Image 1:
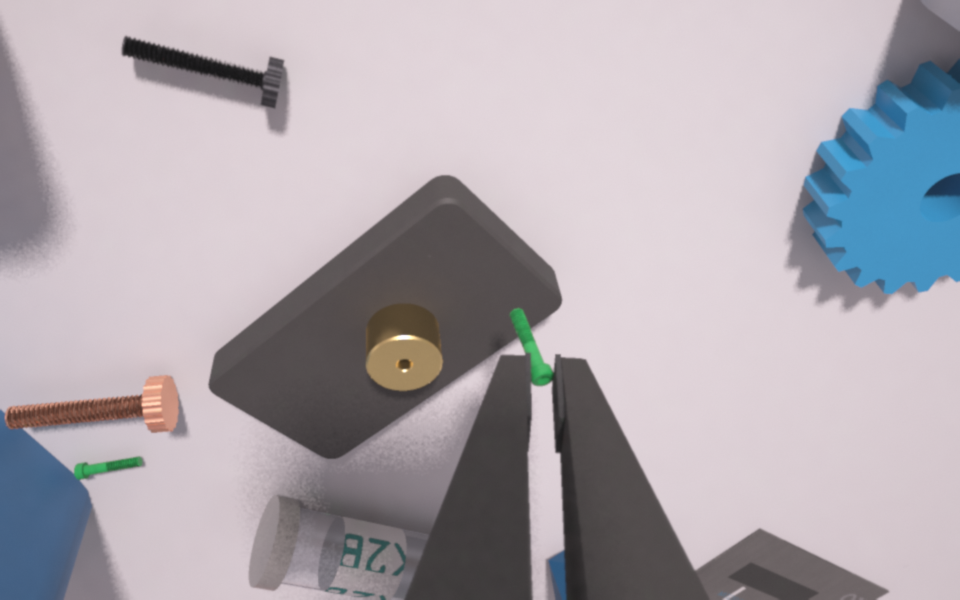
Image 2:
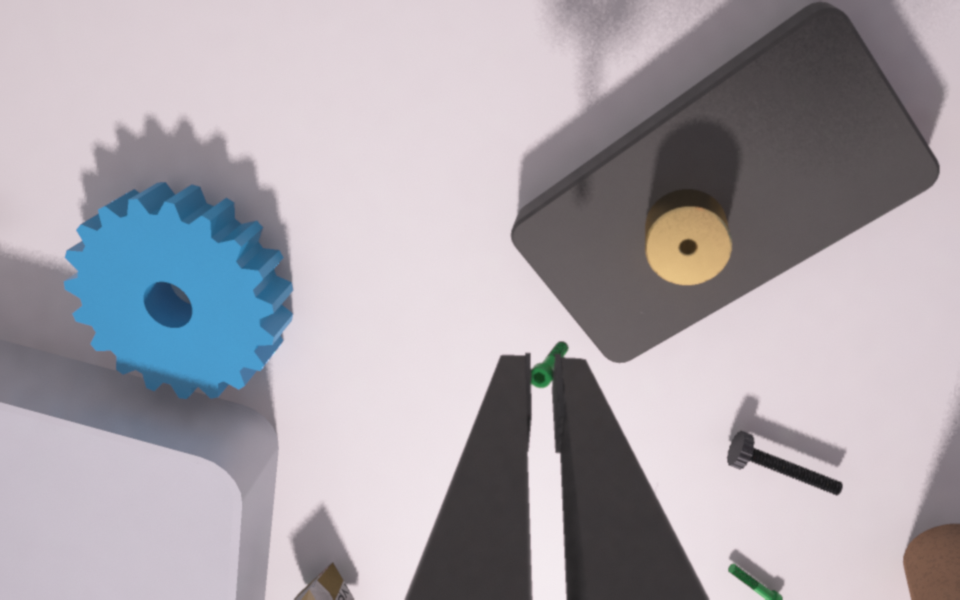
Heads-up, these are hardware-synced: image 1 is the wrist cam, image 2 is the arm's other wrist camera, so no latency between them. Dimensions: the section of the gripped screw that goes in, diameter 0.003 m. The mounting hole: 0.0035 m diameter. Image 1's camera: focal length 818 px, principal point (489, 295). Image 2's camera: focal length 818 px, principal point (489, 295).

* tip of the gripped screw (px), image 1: (516, 313)
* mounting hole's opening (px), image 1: (404, 365)
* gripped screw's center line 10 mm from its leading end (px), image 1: (531, 350)
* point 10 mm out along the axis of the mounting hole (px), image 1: (406, 397)
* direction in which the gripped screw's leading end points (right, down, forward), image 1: [-0.28, -0.72, 0.63]
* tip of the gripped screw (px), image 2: (562, 347)
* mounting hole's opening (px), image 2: (688, 247)
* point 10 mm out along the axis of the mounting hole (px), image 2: (690, 267)
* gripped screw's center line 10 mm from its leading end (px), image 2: (549, 363)
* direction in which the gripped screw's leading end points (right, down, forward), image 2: [0.33, -0.28, 0.90]
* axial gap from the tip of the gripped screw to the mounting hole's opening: 8.8 mm
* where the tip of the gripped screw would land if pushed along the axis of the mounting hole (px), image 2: (565, 327)
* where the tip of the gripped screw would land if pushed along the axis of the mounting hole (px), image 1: (510, 286)
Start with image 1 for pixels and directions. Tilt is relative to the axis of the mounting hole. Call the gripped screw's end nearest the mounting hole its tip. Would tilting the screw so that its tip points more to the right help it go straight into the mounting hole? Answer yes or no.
yes
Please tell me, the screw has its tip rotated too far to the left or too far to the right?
Too far to the left.
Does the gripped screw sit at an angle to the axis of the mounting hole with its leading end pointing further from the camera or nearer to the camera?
nearer
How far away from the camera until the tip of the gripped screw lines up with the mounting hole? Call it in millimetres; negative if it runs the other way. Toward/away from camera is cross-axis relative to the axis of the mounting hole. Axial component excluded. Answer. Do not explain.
19.6
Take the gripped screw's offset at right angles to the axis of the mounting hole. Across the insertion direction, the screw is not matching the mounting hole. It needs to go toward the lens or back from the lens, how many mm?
Back from the lens, 19.6 mm.
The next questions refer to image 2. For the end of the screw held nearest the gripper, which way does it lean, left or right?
left
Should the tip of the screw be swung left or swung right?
It should be swung left.
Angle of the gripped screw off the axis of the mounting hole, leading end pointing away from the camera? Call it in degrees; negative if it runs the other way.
9
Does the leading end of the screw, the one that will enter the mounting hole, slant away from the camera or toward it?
away
